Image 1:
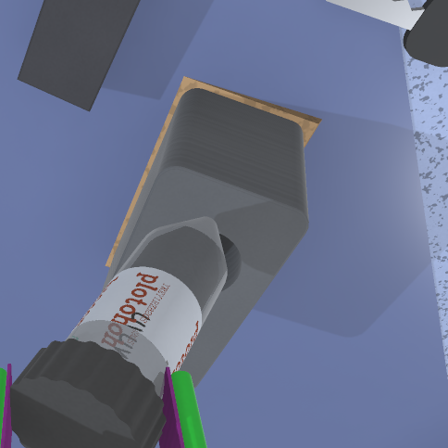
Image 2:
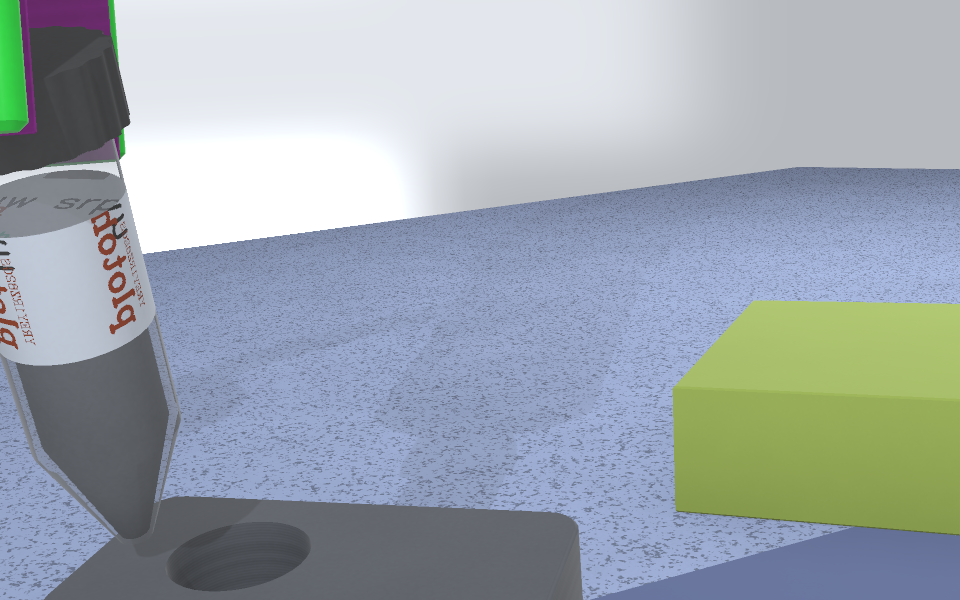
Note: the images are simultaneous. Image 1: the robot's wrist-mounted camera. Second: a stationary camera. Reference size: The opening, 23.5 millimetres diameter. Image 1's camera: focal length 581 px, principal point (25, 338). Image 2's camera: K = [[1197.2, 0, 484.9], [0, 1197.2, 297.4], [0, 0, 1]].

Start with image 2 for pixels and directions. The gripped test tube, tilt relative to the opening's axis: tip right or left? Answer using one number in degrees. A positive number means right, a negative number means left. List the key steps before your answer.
Tip at (135, 533)
50 mm back along its center line: (58, 258)
If it were straight, that would be at (84, 232)
The difference has a component of 26.0 px left
At about 7.19 px/mm, that's 26.0 / 7.19 = 3.6 mm
Its rear end leans asin(3.6 / 50) = 4° that way, so its tip points right
Answer: 4

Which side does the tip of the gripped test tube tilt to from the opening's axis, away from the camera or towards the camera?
Away
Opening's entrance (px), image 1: (198, 264)
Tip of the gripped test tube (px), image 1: (206, 226)
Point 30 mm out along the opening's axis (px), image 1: (187, 331)
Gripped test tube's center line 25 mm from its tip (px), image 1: (173, 276)
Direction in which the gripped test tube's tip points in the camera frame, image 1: [0.50, -0.60, 0.62]
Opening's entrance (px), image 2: (239, 554)
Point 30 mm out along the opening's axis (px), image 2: (214, 381)
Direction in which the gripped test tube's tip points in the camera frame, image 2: [0.08, 0.87, 0.48]
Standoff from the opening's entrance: 5.3 mm
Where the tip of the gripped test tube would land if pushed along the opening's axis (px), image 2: (140, 562)
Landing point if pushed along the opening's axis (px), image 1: (208, 215)
